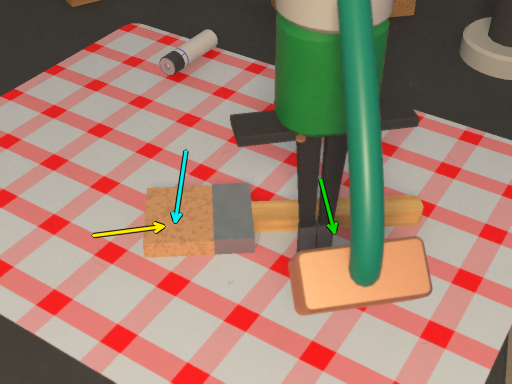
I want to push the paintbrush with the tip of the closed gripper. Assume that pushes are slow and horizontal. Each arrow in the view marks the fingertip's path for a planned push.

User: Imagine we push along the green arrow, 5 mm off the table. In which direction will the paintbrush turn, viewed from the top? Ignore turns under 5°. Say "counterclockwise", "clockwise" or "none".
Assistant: clockwise
